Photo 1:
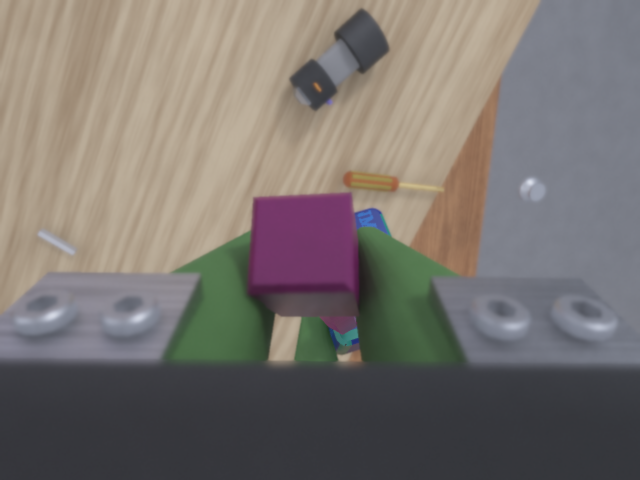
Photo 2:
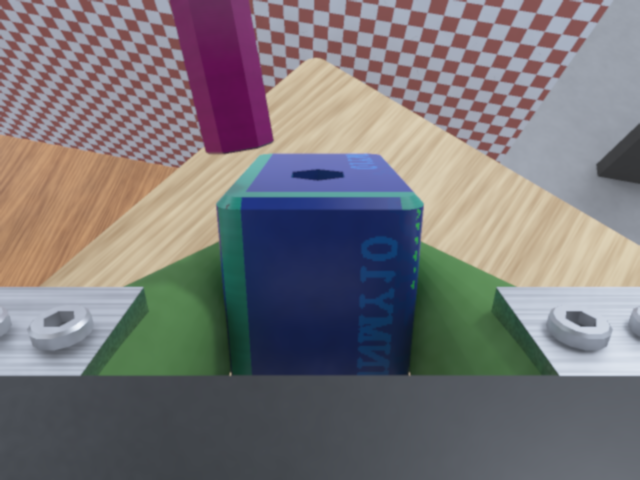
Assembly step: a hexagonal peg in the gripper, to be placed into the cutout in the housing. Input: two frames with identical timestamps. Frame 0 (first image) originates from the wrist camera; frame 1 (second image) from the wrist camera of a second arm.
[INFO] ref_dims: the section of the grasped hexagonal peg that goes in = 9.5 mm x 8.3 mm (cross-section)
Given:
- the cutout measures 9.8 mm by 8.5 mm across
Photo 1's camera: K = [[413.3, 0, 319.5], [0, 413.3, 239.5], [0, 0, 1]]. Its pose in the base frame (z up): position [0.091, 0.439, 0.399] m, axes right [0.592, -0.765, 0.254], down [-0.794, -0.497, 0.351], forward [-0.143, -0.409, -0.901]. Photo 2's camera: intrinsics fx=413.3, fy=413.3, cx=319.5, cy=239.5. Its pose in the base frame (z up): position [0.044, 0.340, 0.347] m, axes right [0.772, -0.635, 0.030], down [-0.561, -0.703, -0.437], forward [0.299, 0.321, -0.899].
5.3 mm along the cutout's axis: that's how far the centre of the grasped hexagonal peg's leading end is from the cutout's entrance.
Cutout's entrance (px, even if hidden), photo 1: (364, 283)
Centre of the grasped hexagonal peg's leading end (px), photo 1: (342, 318)
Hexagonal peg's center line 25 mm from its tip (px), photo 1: (334, 303)
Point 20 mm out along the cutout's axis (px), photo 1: (373, 264)
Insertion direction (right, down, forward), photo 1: [-0.01, 0.36, 0.93]
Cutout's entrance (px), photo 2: (317, 174)
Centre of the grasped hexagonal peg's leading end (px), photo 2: (240, 148)
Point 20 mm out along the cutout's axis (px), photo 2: (317, 39)
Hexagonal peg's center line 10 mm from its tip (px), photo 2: (224, 71)
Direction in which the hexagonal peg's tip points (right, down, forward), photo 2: [0.15, 0.93, 0.33]
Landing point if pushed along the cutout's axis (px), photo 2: (243, 186)
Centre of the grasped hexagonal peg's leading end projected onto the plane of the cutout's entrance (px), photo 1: (341, 321)

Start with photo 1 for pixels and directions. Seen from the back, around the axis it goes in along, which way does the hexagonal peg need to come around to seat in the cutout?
Counterclockwise

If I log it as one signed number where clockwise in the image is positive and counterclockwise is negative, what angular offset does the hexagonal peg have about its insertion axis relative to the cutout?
18.6°

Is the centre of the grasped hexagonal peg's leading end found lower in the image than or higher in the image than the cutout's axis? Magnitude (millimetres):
11.7 mm lower

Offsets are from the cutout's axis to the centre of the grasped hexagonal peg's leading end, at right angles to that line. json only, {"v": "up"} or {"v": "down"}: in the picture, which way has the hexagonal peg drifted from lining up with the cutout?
{"v": "down"}

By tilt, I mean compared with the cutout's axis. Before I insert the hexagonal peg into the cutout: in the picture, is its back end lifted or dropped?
Dropped

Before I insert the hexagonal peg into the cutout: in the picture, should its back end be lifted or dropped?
Lifted

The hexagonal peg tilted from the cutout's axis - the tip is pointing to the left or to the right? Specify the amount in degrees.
8.1° right

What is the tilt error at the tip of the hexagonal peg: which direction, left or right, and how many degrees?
Right, 8.1°

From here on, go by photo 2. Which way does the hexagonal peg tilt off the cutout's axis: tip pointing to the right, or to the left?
Right

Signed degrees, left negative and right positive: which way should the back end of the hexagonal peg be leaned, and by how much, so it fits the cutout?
+8.3°
